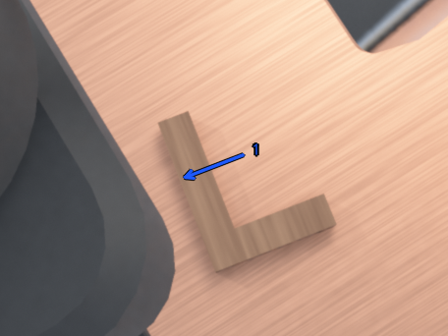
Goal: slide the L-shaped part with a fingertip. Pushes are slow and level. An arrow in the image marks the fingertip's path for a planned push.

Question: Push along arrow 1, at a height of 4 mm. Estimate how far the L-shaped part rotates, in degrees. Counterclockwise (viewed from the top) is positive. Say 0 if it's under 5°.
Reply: 22
